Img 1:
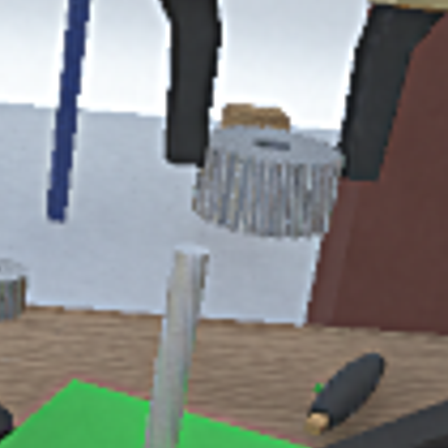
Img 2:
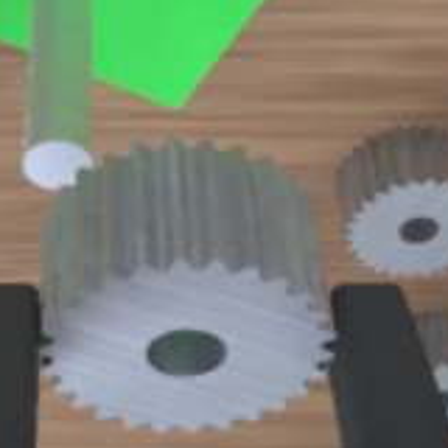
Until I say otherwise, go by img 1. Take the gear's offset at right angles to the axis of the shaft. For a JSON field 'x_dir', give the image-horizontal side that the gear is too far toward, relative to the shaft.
right
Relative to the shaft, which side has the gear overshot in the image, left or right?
Right
